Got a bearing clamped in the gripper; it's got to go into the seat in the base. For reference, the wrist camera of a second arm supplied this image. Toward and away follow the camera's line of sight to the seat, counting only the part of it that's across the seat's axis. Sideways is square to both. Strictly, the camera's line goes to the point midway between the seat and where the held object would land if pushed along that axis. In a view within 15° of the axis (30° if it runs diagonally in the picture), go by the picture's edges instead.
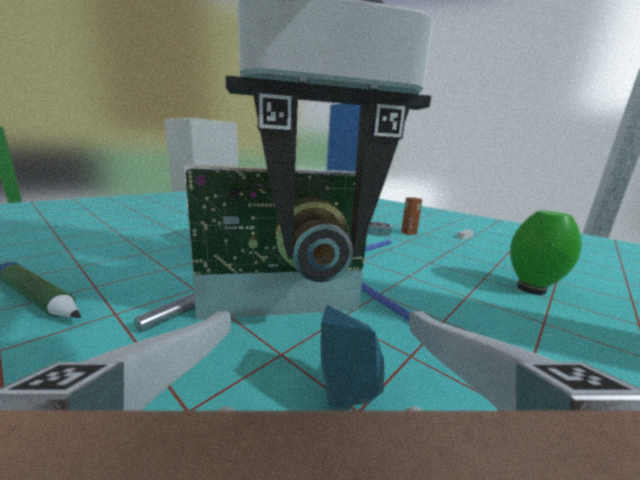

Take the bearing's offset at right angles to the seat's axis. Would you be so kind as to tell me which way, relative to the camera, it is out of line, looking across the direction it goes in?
Away from the camera
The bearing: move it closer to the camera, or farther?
Closer
